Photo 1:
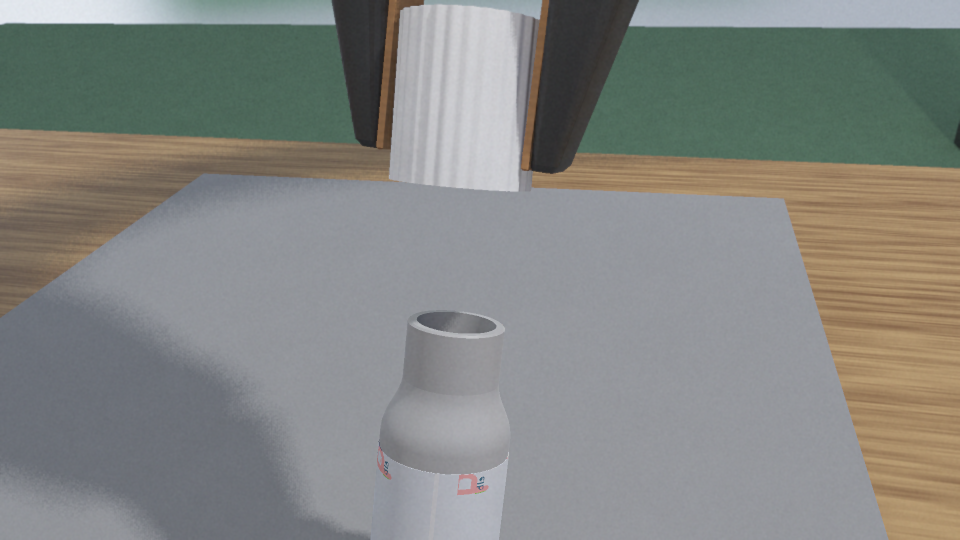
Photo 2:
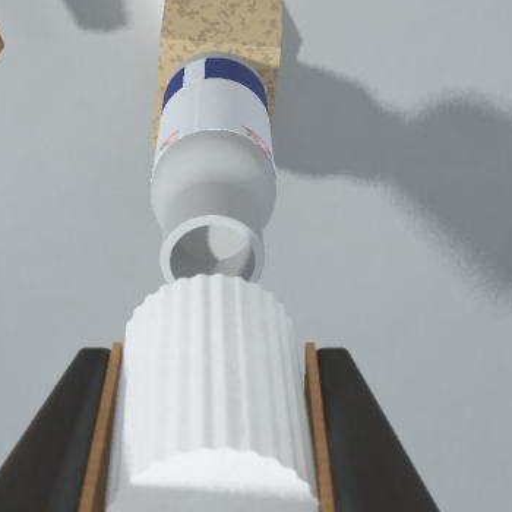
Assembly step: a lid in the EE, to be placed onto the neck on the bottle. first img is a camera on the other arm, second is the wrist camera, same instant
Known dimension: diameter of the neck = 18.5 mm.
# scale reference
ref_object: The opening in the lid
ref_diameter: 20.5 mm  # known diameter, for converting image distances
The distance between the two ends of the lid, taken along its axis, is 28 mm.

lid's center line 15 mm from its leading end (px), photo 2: (211, 433)
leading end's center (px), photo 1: (460, 184)
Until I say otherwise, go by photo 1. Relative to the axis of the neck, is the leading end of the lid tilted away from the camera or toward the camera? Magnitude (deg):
toward, 2°
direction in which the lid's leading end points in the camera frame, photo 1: [-0.09, 0.99, 0.15]
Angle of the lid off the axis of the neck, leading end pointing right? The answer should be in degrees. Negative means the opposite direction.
1
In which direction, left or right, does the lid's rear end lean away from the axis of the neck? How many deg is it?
left, 1°
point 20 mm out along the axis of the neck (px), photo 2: (211, 344)
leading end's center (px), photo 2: (209, 345)
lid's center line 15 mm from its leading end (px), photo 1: (467, 97)
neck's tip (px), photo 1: (456, 322)
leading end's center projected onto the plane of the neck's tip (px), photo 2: (211, 234)
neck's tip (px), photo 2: (212, 261)
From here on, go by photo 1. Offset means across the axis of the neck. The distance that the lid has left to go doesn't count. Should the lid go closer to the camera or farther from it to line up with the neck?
Farther
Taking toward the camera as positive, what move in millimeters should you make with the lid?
-5.3 mm
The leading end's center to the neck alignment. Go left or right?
right
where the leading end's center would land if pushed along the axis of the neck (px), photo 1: (446, 328)
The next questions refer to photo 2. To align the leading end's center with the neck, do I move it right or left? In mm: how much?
right, 0.2 mm
